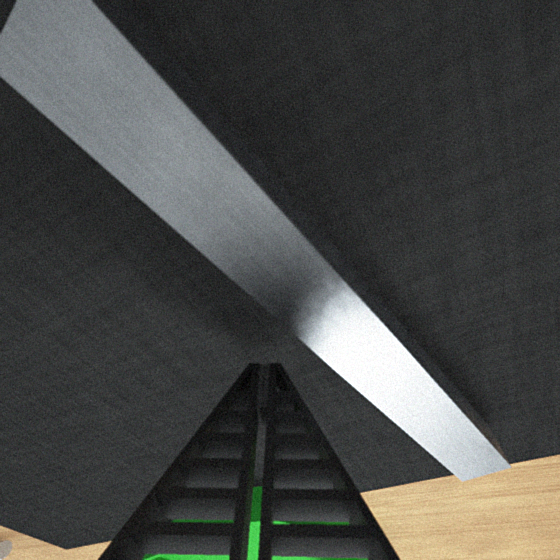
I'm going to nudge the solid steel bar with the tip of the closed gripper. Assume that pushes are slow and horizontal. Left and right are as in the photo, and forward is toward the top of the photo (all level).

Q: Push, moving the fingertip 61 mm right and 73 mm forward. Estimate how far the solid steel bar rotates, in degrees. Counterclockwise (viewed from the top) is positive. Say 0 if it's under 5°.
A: -29
